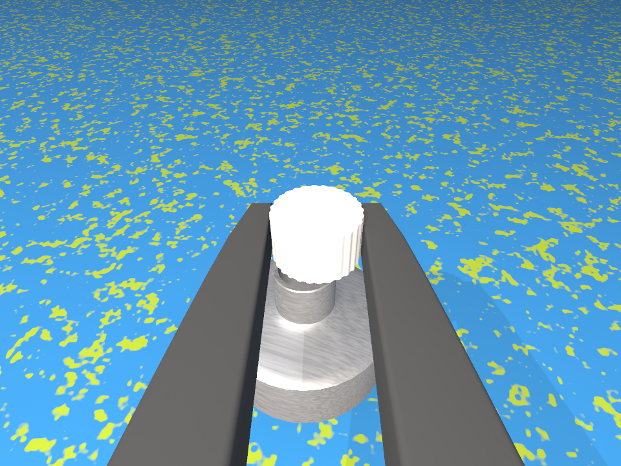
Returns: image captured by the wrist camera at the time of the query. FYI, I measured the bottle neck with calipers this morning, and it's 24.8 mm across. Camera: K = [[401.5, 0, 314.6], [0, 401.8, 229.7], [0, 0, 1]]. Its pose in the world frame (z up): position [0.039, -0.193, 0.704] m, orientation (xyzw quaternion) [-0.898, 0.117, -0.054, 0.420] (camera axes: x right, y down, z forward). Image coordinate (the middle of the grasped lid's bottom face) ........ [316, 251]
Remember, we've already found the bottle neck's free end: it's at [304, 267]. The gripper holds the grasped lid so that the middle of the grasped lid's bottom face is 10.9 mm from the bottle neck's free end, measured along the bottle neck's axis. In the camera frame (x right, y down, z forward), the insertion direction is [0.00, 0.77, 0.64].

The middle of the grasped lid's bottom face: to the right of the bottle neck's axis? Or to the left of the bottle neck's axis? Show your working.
Leading end at [316, 251], bottle neck at [304, 267]
Gap along the axis ≈ 10.9 mm
Pushed straight on, it lands at [316, 272]
Its miss has a component of 12.2 px to the right
Scale that way ≈ 2.62 px/mm
Offset = 12.2 / 2.62 = 4.7 mm
Final answer: right

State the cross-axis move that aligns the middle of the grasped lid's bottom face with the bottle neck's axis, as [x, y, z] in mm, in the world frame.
[-3.9, 3.7, 0.0]

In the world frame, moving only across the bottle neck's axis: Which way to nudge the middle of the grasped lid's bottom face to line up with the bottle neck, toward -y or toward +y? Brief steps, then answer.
Move to the right ≈ -4.7 mm, along [0.97, -0.24, 0.00]
Move further from the camera ≈ 2.6 mm, along [0.24, 0.97, 0.00]
y: -4.7 × -0.24 + 2.6 × 0.97 = 3.6 mm
Final answer: +y

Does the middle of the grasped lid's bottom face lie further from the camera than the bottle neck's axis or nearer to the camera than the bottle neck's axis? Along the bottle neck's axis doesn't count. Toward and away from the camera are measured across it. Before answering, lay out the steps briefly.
Leading end at [316, 251], bottle neck at [304, 267]
Gap along the axis ≈ 10.9 mm
Pushed straight on, it lands at [316, 272]
Its miss has a component of 4.9 px nearer to the camera
Scale that way ≈ 1.88 px/mm
Offset = 4.9 / 1.88 = 2.6 mm
Final answer: nearer

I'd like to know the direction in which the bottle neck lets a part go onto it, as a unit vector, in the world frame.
[0.00, 0.00, -1.00]

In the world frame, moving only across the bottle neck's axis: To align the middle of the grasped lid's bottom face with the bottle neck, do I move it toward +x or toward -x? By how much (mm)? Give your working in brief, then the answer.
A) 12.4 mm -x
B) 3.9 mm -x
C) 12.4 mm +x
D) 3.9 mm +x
Move to the right ≈ -4.7 mm, along [0.97, -0.24, 0.00]
Move further from the camera ≈ 2.6 mm, along [0.24, 0.97, 0.00]
x: -4.7 × 0.97 + 2.6 × 0.24 = -3.9 mm
Final answer: B

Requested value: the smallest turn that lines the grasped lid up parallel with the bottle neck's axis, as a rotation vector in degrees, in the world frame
[0, 0, 0]
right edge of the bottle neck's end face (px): [335, 267]
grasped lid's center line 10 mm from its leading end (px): [316, 230]
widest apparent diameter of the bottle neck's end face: 62 px
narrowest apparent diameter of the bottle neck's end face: 44 px
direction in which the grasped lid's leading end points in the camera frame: [0.00, 0.77, 0.64]
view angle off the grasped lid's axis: 47°
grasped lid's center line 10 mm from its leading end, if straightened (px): [316, 230]
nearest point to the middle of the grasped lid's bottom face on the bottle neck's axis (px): [303, 246]
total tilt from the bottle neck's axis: 0°
